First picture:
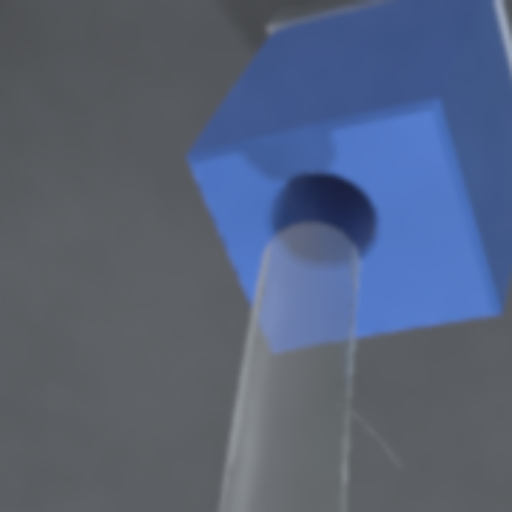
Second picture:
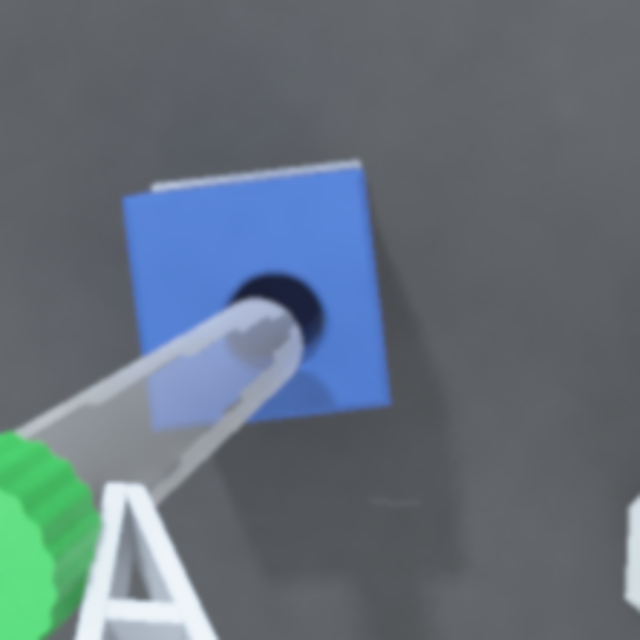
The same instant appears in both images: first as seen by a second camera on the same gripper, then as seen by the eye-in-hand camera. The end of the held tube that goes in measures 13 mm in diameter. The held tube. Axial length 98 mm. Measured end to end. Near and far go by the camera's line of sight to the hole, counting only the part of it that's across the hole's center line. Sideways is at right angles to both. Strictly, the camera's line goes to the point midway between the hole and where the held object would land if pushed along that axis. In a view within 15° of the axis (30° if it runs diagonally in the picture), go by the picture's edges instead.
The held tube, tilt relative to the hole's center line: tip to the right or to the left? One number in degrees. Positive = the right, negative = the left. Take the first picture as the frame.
-8
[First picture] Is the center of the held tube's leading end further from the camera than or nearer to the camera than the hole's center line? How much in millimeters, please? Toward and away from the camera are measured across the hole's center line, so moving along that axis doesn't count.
nearer, 2 mm
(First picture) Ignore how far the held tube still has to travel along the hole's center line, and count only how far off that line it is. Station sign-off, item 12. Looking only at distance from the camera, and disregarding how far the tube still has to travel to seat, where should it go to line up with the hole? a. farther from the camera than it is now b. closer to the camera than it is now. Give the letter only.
a
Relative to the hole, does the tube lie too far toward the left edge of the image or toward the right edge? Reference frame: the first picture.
It lies too far toward the right edge.
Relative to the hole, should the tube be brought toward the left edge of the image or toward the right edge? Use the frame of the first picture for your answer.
It should be brought toward the left edge.
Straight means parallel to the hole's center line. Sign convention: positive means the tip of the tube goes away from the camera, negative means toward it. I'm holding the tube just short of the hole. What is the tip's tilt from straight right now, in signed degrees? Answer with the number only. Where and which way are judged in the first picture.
7
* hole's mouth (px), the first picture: (321, 221)
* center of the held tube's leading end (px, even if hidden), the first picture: (311, 261)
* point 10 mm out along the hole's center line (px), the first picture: (304, 259)
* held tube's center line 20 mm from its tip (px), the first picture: (300, 343)
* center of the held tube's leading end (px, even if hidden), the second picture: (258, 343)
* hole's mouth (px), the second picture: (274, 323)
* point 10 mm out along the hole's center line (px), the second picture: (272, 332)
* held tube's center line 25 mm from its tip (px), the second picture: (213, 378)
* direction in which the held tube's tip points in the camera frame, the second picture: [0.17, -0.01, 0.98]
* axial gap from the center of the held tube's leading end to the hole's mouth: 13 mm
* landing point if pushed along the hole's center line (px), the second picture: (262, 331)
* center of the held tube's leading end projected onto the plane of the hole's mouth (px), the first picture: (333, 213)
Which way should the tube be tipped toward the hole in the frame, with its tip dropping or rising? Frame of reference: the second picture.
dropping
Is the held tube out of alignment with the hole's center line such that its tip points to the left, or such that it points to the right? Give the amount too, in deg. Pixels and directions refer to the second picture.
right, 11°
